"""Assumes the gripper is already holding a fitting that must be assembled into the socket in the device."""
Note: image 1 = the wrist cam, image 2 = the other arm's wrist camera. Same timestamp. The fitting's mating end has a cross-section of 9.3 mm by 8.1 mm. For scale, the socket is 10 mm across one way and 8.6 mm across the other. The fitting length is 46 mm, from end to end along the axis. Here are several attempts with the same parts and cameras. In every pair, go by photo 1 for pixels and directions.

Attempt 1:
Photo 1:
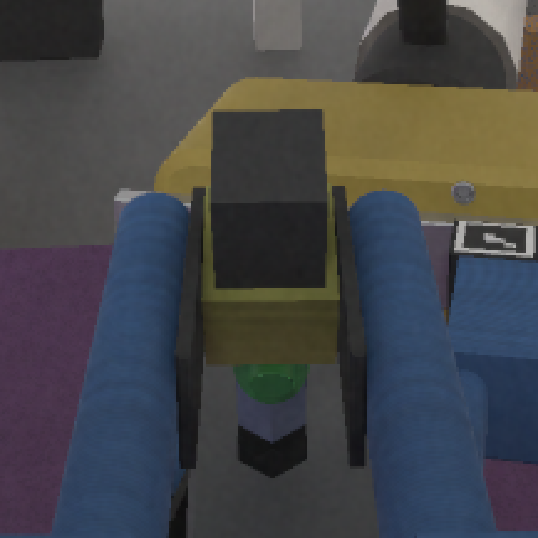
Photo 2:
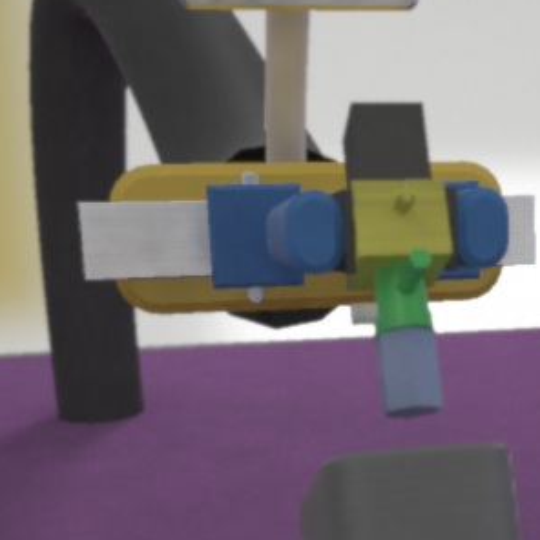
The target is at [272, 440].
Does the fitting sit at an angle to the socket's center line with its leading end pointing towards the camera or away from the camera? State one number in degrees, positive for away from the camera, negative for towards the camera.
0
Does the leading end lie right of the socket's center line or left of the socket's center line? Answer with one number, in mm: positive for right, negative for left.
0.0
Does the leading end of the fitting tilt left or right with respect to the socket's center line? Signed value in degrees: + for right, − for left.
0
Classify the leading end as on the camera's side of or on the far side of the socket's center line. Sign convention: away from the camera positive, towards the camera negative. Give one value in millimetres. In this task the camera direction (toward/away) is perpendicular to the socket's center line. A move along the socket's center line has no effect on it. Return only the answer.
0.0
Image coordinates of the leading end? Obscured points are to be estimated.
[271, 408]
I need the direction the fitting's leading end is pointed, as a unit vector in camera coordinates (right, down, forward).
[0.02, 0.77, 0.64]
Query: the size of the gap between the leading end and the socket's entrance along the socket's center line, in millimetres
7.5

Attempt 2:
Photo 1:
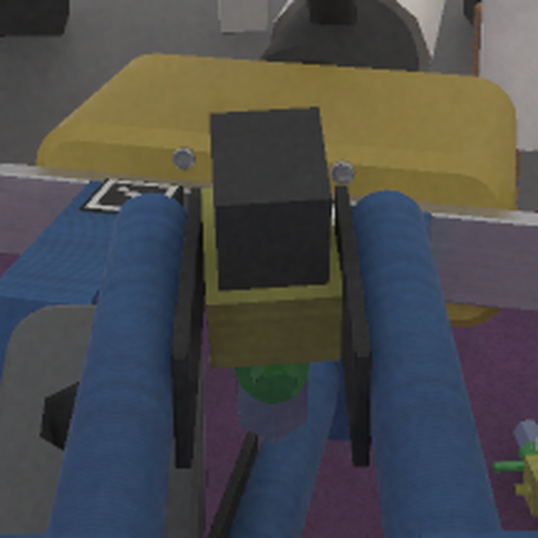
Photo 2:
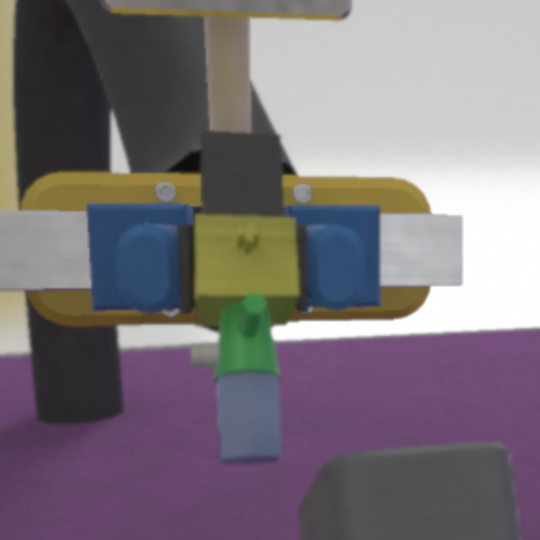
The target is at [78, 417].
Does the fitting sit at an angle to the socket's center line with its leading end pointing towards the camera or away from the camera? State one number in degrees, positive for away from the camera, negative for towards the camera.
-1
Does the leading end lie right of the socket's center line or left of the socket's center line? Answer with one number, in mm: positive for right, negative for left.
23.3
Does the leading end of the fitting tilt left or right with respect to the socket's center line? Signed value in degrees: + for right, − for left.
2
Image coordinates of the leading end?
[271, 408]
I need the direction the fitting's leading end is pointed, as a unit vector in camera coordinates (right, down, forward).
[0.02, 0.77, 0.64]
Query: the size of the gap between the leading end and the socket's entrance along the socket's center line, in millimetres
2.4

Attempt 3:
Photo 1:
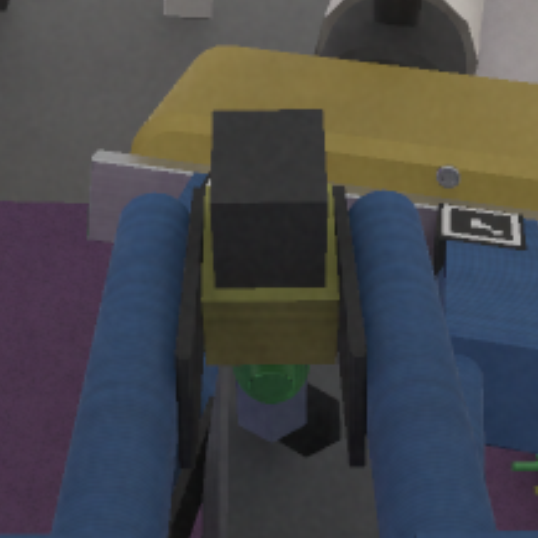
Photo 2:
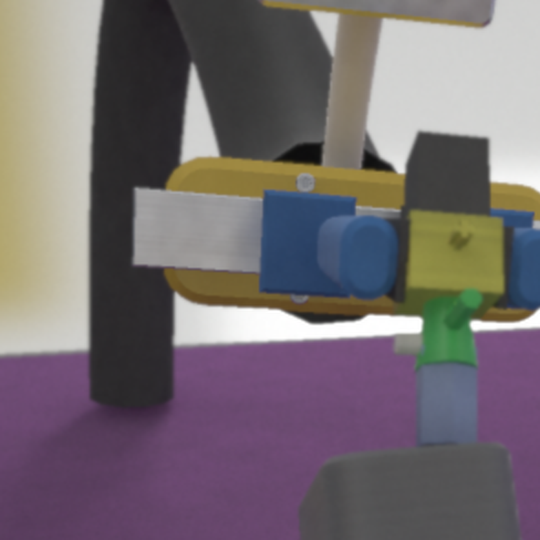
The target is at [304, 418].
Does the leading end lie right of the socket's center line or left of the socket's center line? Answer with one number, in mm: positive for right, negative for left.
-4.2
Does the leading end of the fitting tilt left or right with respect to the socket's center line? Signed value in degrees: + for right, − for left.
7
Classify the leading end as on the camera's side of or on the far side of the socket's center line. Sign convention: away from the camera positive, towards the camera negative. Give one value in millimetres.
-1.0
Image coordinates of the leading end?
[271, 408]
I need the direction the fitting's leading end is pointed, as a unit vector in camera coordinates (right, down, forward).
[0.02, 0.77, 0.64]
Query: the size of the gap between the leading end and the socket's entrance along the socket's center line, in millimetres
2.1

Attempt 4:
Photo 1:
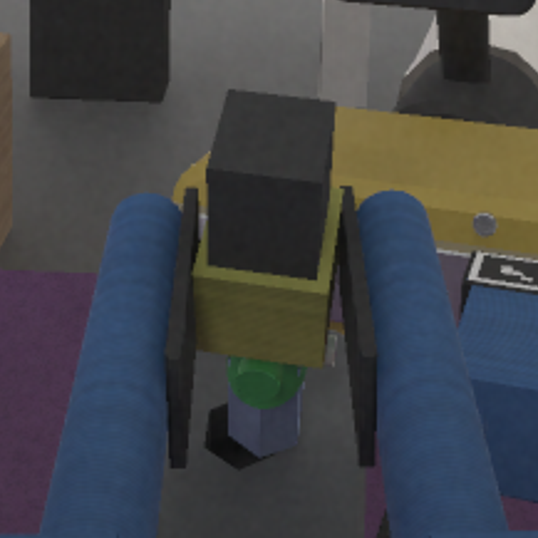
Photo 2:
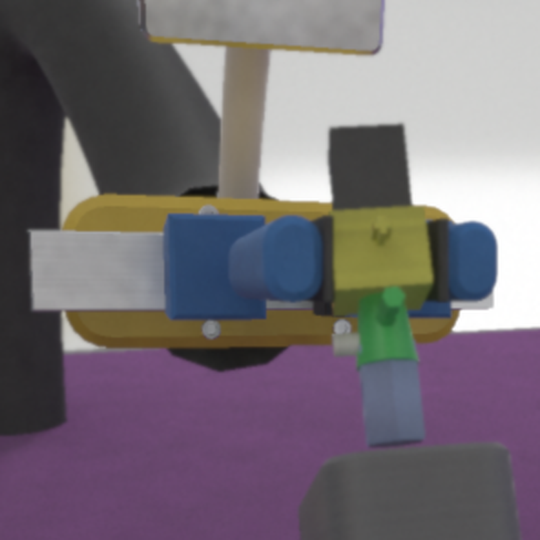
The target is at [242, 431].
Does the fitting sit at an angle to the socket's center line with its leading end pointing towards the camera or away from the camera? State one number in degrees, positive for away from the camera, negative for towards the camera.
-3
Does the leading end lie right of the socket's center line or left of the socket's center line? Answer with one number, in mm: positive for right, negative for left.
2.7
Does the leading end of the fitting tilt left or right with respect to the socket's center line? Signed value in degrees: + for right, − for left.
-1
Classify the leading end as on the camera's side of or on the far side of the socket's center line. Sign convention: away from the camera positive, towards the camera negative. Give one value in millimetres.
-1.1
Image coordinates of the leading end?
[265, 424]
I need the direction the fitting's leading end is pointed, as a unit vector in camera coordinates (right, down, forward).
[-0.01, 0.83, 0.56]
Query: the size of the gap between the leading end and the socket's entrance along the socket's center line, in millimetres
3.2

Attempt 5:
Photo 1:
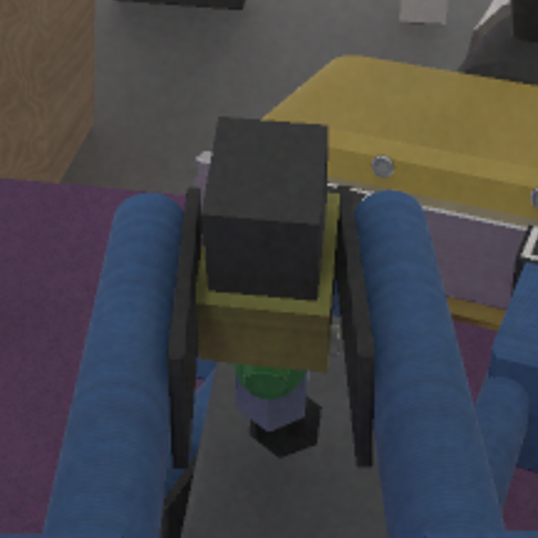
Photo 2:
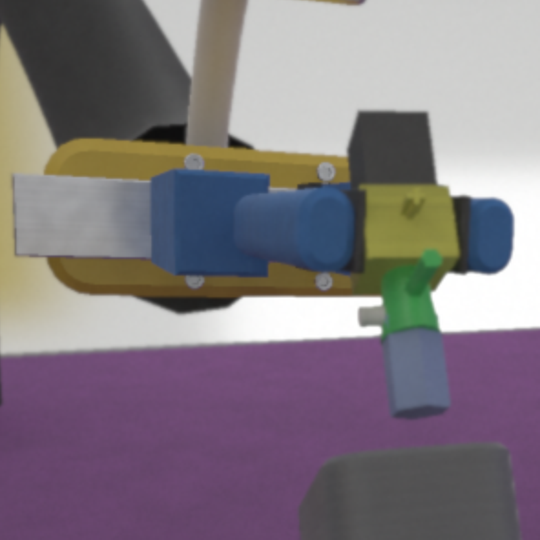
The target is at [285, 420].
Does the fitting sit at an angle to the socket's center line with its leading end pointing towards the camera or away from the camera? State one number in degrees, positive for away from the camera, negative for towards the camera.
2
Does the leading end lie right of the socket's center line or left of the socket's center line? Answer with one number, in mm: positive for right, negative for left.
-1.5
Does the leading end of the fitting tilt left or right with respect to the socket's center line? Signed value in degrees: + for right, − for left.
0
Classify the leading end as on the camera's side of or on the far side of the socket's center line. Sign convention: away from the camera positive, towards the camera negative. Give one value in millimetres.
-0.9
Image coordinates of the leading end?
[273, 396]
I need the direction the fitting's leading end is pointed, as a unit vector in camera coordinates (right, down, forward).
[0.03, 0.72, 0.69]
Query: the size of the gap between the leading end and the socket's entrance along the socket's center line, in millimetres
7.6

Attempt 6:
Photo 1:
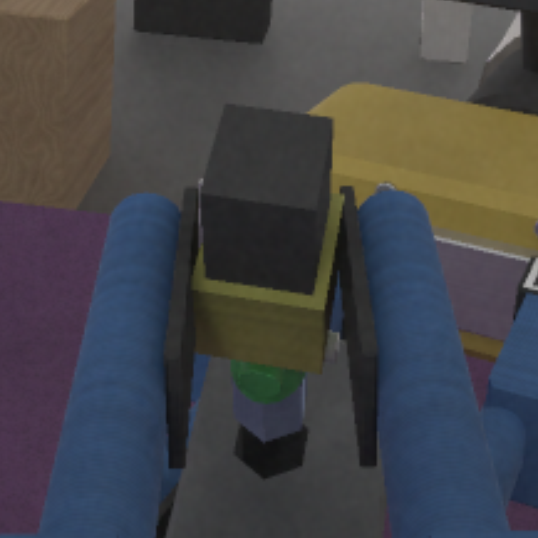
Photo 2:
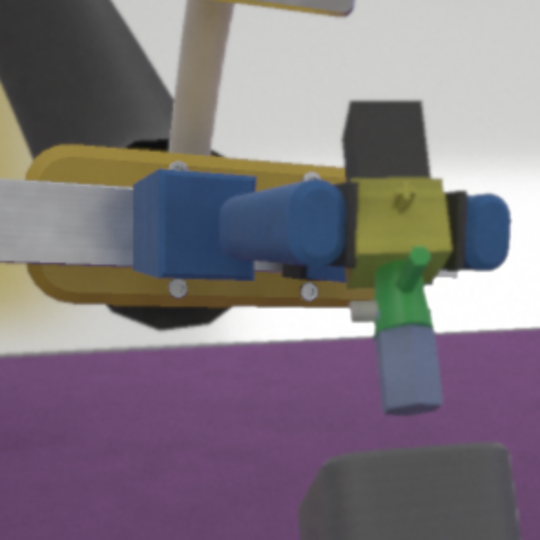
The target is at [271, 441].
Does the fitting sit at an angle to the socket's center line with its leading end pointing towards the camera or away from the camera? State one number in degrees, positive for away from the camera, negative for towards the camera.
0
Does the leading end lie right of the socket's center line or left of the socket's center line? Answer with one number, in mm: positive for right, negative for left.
0.0
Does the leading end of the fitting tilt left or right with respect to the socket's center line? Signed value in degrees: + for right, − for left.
0
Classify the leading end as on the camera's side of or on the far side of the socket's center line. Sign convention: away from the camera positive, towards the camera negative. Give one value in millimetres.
0.0
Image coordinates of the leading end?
[270, 407]
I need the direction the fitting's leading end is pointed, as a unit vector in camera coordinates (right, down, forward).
[0.02, 0.77, 0.64]
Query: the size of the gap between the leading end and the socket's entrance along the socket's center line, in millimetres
7.9
